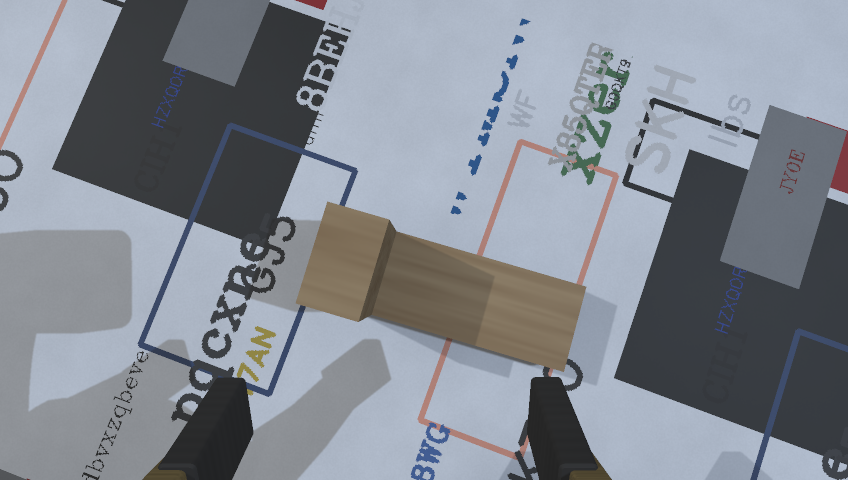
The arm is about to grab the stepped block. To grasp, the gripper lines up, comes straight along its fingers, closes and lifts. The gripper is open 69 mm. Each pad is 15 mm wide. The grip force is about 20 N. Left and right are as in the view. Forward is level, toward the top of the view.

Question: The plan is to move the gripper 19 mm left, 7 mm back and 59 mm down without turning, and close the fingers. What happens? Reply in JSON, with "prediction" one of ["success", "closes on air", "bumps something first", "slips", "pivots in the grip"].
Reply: {"prediction": "closes on air"}

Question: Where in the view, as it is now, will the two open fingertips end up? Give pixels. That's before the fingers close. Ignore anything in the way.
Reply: [255, 385] and [443, 385]

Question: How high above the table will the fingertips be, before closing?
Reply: 20 mm
